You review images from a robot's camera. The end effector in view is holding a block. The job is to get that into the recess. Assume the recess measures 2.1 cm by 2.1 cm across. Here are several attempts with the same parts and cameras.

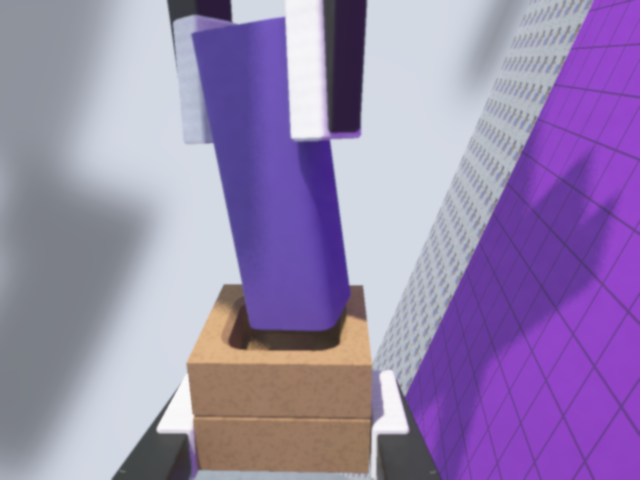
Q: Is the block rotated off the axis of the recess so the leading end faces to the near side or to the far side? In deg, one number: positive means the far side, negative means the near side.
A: -2
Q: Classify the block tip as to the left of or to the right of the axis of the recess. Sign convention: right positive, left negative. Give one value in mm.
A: 3
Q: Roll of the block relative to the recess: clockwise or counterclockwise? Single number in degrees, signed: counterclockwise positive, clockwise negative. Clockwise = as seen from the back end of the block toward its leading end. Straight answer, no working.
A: -15
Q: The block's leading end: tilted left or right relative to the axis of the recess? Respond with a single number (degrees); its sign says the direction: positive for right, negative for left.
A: 7
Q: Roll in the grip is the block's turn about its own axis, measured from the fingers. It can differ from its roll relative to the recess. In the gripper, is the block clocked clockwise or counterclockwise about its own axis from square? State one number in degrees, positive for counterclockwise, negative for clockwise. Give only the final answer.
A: 21
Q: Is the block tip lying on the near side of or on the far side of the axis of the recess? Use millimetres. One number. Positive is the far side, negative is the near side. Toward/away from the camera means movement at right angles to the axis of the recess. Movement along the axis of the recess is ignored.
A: 1
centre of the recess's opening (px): (287,318)
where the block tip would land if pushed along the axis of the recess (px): (302,314)
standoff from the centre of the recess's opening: 1 mm

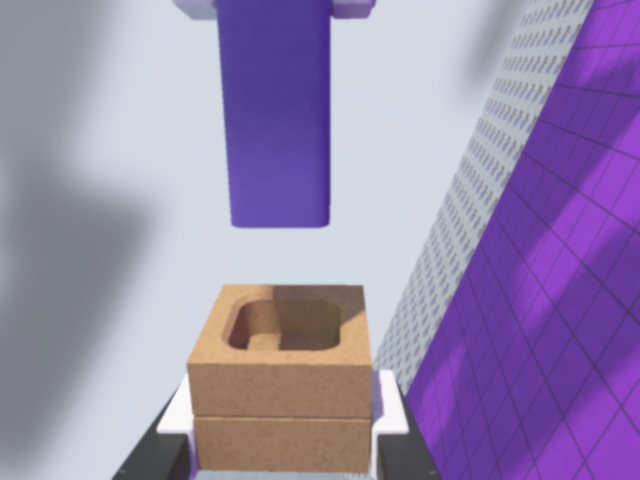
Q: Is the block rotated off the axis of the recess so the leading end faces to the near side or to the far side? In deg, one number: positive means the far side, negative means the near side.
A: 0
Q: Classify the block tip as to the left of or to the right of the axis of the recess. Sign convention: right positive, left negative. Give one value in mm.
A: 0
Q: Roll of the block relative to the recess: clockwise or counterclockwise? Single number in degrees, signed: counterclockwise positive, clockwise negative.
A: 0
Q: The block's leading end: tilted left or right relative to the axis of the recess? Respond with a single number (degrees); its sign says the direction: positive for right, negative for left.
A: 0
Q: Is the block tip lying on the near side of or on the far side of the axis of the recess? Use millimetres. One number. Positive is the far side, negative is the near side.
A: 0
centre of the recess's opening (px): (287,318)
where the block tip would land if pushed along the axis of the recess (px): (287,318)
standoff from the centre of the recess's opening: 22 mm

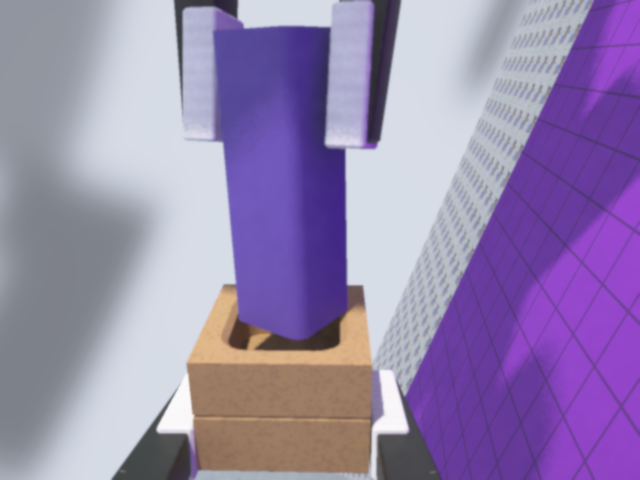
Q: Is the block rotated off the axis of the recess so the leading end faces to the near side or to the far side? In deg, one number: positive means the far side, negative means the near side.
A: -1
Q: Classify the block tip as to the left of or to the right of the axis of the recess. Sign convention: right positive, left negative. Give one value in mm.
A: 1
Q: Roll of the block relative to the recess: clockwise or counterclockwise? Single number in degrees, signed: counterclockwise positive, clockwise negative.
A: -34
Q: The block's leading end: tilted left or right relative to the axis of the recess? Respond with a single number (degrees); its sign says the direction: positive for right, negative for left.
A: 1
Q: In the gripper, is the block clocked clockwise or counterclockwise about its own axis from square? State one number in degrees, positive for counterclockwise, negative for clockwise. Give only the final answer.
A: -17
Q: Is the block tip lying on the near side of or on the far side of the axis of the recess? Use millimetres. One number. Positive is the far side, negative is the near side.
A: 2
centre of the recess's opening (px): (287,318)
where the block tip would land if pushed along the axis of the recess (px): (293,314)
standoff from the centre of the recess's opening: 0 mm

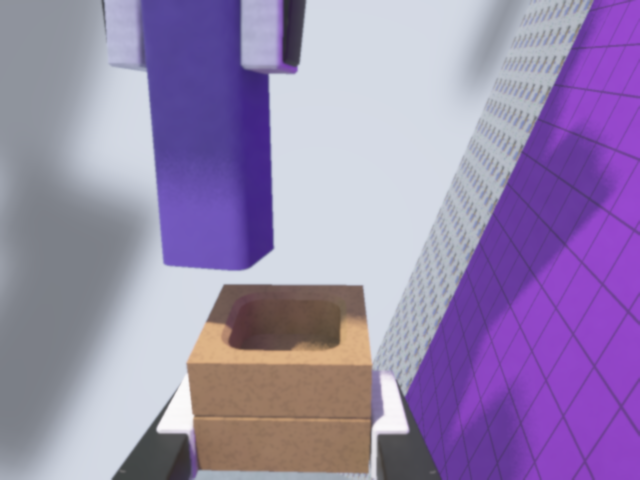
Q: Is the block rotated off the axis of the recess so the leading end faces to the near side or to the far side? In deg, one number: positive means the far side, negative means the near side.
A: -6
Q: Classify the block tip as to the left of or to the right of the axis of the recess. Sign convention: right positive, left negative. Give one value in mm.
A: -12
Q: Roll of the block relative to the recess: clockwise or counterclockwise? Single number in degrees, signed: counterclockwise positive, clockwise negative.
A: -13
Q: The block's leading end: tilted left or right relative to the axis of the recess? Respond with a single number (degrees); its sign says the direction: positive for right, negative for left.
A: -1
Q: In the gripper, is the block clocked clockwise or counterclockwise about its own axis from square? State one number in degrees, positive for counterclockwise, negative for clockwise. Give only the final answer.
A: 0
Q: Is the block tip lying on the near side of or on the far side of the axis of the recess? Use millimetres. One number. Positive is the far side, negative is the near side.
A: 3
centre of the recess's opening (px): (287,318)
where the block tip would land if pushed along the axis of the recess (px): (225,315)
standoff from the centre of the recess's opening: 13 mm

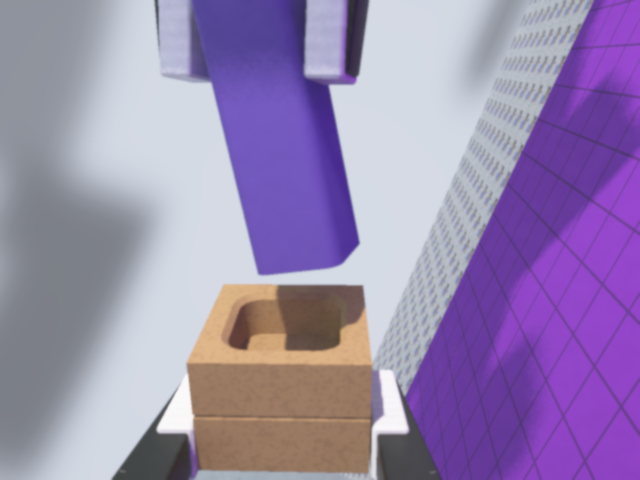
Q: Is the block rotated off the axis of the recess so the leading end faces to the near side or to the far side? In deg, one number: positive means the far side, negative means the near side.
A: -8
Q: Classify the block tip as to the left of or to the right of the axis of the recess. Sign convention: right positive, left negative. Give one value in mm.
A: 5
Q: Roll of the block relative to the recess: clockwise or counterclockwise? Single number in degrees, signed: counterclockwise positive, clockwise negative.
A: -16
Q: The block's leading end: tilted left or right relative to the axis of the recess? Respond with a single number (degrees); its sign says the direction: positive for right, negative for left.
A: 11
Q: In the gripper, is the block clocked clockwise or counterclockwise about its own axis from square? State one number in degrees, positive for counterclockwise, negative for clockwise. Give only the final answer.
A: 0
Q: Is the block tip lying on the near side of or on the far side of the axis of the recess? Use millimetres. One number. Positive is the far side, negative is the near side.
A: 2
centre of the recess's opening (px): (287,318)
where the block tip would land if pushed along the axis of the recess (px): (311,312)
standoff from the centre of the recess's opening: 12 mm

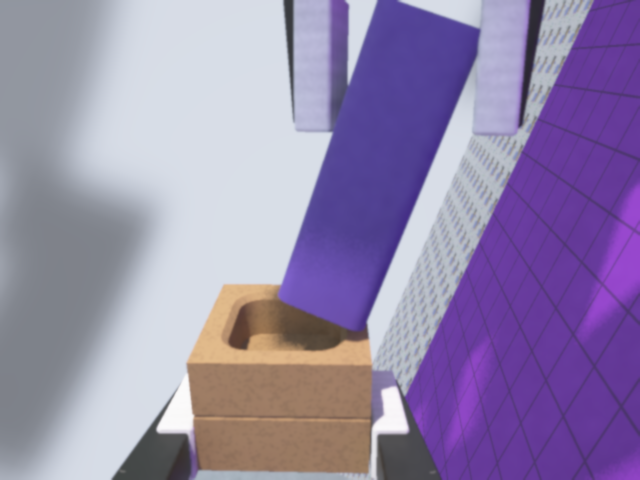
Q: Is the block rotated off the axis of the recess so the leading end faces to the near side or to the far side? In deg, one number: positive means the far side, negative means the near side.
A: 1
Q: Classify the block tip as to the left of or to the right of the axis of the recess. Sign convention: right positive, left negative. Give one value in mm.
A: 8
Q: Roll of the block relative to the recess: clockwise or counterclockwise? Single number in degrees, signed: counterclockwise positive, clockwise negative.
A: -11
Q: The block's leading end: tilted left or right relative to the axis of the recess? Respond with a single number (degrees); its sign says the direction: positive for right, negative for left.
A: -19
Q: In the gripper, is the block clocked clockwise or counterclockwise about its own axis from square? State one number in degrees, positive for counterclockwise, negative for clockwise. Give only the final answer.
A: 7
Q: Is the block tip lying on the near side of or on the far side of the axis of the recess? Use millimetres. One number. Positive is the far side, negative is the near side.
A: 0
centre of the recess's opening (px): (287,318)
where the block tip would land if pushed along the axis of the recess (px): (327,318)
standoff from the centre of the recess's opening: 4 mm
